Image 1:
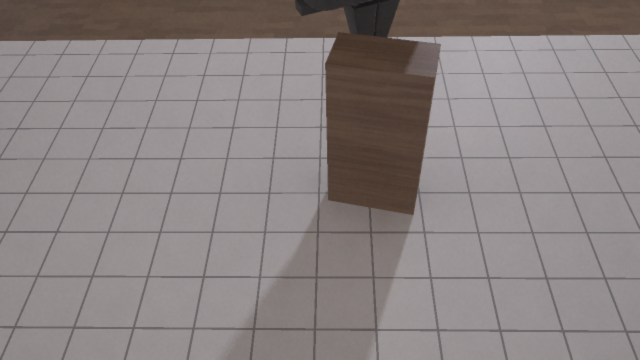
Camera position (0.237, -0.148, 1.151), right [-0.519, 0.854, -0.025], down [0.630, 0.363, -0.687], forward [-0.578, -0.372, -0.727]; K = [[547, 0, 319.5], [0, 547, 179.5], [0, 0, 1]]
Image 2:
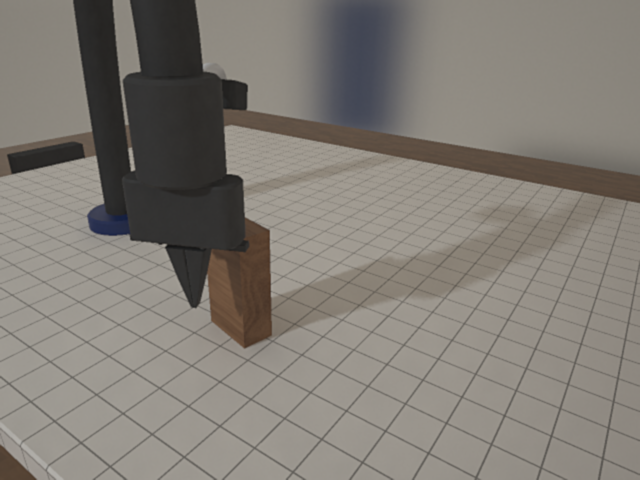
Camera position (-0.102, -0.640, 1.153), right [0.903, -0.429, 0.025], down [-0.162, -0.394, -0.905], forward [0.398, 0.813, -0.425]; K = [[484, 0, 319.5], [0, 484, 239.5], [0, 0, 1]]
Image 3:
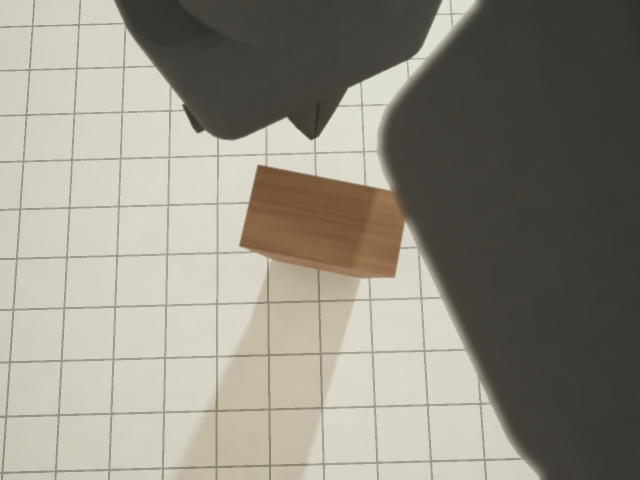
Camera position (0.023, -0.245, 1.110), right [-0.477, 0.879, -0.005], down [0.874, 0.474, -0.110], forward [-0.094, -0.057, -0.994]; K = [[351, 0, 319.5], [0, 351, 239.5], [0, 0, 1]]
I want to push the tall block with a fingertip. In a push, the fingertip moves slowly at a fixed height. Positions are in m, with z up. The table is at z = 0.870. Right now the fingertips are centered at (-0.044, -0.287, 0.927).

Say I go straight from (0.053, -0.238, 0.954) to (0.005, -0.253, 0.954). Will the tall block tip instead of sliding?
Yes
